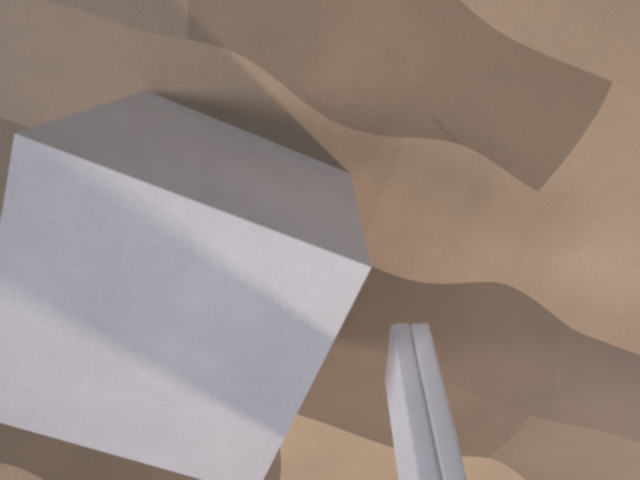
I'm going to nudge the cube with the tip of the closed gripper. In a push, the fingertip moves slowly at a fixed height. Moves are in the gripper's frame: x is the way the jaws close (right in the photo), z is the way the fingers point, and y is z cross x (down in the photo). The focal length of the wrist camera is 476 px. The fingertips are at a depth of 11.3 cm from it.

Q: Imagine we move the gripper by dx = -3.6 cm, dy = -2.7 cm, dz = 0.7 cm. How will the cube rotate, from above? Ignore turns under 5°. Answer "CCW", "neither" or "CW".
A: CCW

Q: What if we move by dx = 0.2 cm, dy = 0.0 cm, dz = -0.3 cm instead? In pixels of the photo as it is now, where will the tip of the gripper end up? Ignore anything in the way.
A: [417, 363]

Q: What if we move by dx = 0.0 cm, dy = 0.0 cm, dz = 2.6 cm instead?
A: [391, 278]
